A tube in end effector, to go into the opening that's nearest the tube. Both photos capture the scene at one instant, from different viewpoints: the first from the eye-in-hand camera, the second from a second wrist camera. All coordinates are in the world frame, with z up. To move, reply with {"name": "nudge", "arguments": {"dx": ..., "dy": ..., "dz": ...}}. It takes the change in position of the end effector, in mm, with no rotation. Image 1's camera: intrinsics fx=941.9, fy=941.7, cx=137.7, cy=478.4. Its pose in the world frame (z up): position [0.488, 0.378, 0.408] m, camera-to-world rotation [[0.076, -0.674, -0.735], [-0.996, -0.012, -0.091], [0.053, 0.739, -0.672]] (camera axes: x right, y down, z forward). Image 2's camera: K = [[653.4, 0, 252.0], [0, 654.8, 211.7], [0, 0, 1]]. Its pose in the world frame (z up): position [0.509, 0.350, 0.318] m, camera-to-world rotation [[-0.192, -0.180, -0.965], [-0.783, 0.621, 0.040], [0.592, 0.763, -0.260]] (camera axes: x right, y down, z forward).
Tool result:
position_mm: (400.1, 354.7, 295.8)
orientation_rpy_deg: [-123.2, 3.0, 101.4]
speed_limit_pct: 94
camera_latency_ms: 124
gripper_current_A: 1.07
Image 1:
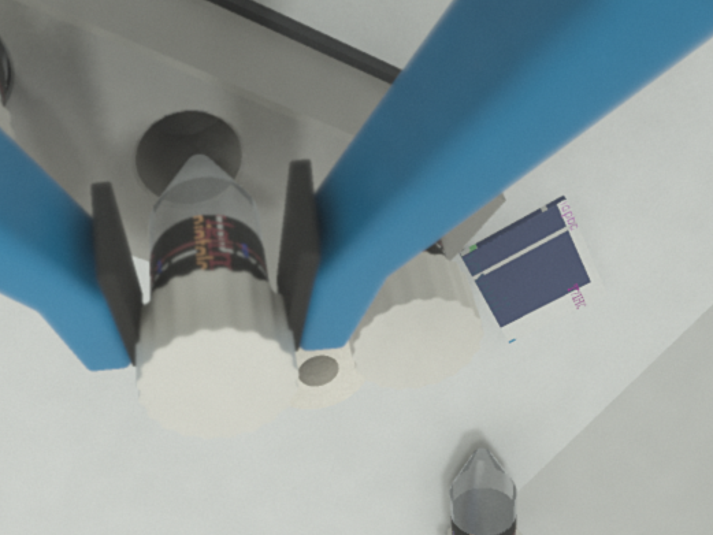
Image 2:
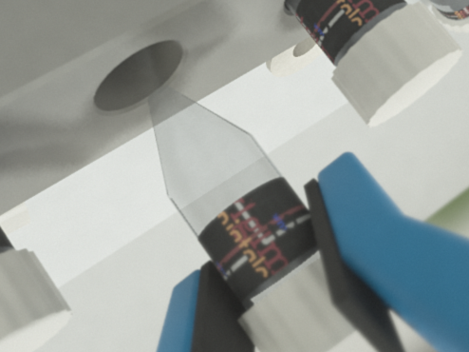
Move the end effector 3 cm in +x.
{"name": "nudge", "arguments": {"dx": 30.0, "dy": 0.0, "dz": 0.0}}
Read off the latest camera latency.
124 ms
